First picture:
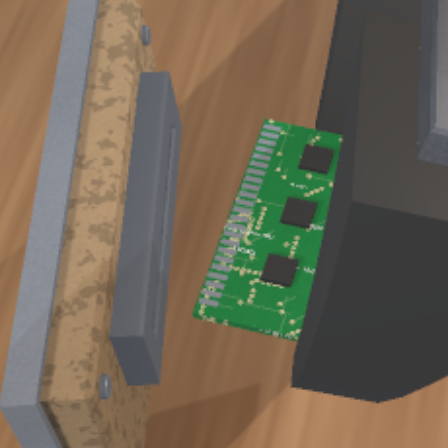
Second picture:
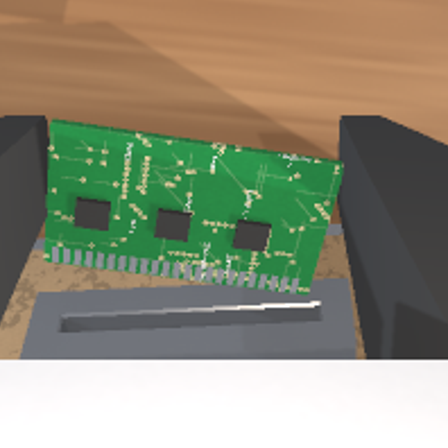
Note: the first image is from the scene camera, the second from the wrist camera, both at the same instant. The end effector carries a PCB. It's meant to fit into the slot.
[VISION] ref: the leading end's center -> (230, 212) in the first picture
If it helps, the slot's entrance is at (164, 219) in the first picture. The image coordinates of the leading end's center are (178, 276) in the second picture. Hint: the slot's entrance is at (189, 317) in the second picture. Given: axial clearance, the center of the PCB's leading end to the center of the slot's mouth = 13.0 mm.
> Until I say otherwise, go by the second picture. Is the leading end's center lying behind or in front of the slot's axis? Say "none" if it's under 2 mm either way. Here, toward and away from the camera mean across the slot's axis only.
none

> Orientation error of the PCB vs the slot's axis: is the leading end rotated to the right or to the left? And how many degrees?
15° left

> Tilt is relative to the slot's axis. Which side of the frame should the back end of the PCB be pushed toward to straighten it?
Left

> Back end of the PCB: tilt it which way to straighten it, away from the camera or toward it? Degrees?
Toward the camera, 3°

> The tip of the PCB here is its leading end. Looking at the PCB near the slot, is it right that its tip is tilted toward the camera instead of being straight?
Yes

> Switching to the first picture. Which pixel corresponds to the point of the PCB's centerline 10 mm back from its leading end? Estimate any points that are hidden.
(280, 223)

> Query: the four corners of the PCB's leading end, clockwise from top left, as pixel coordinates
(263, 120), (263, 125), (193, 315), (193, 310)

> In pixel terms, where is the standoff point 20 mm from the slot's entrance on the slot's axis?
(267, 215)

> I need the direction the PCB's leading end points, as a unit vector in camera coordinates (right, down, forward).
[-0.97, -0.22, 0.11]

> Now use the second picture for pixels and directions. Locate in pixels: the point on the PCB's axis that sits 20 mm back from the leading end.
(192, 190)

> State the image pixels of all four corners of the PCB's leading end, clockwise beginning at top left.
(48, 256), (304, 290), (304, 295), (46, 262)

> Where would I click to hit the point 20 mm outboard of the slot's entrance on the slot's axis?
(175, 246)

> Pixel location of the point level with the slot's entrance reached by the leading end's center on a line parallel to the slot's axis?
(186, 321)

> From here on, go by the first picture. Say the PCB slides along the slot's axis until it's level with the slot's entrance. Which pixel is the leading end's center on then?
(164, 215)

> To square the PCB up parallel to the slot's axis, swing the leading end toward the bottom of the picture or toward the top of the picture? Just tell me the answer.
down
